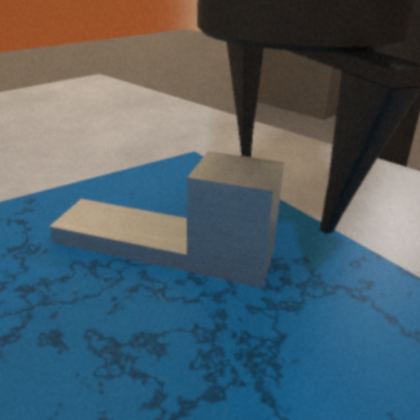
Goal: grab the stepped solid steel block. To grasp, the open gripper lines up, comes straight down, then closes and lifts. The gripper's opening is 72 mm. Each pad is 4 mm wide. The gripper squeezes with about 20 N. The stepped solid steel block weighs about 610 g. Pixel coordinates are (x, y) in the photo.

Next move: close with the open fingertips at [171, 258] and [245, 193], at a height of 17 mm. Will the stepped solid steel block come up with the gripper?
Yes.
